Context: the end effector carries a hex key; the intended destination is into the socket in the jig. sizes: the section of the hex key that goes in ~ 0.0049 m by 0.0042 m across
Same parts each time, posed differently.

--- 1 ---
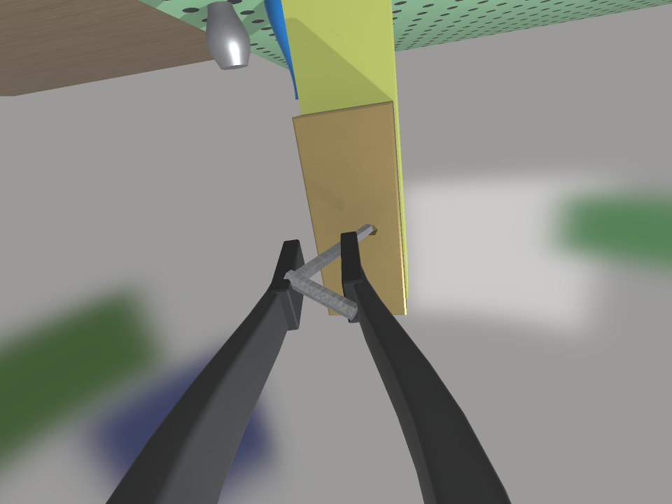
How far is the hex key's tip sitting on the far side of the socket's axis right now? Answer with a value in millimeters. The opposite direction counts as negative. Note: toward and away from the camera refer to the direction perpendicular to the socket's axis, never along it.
-2.5
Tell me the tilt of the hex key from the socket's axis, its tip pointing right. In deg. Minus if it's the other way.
17
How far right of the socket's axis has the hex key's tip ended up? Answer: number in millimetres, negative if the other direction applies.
-1.5
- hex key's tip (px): (368, 228)
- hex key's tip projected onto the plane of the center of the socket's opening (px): (369, 224)

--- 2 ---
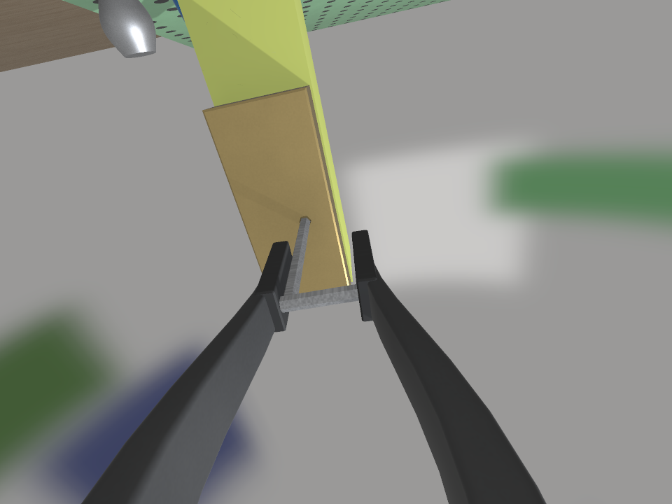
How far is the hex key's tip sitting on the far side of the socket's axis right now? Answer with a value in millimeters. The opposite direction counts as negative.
0.2
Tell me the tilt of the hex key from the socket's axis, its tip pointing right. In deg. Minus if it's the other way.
0
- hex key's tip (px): (305, 221)
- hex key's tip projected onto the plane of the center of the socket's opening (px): (305, 221)

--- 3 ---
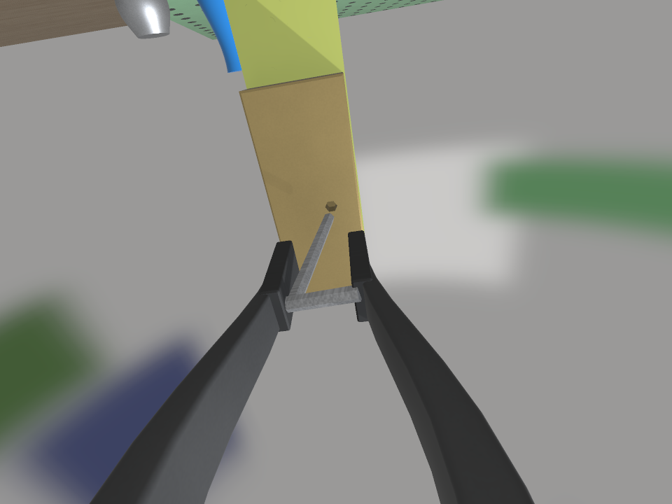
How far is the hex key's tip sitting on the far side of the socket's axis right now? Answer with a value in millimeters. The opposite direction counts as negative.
2.6
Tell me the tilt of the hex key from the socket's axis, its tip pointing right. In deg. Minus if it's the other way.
10
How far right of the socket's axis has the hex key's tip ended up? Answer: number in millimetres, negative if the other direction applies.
-0.7
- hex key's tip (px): (329, 217)
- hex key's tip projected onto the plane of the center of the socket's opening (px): (329, 211)

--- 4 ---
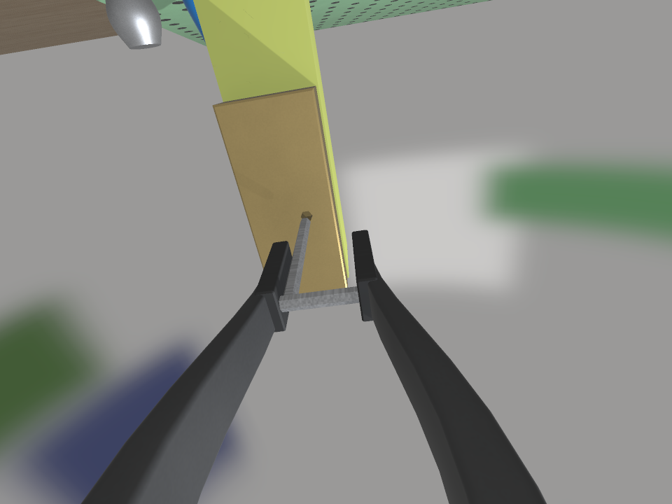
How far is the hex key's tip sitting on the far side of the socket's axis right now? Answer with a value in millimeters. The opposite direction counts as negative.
0.0
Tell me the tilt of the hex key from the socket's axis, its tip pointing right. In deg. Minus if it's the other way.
0
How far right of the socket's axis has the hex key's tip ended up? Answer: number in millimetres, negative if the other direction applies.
0.0
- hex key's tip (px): (305, 222)
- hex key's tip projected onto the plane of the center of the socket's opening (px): (306, 216)

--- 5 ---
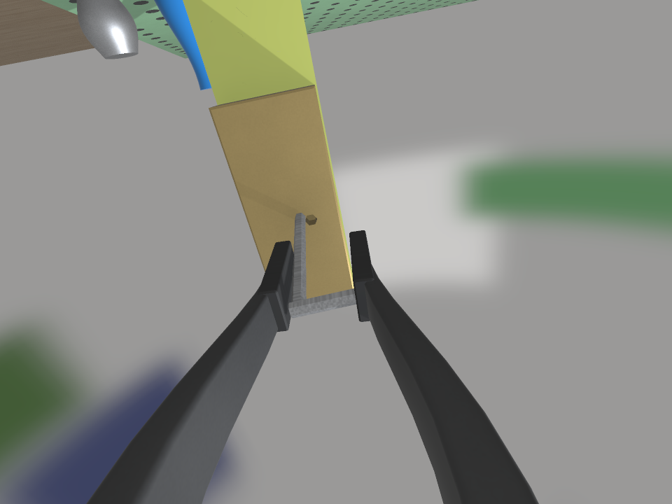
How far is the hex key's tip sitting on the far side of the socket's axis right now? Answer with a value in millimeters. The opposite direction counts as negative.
-1.4
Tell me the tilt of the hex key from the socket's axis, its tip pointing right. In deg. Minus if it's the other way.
-1
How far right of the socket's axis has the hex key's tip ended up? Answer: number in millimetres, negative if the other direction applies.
-5.0
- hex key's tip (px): (300, 217)
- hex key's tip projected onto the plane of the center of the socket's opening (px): (300, 216)

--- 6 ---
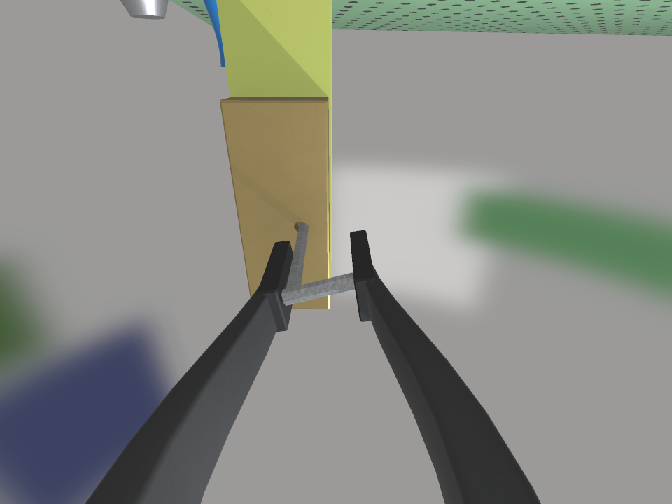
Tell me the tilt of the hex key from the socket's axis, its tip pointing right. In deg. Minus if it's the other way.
-1
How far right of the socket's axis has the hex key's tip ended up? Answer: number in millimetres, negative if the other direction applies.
1.7
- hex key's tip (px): (303, 227)
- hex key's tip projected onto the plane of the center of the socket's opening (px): (303, 226)
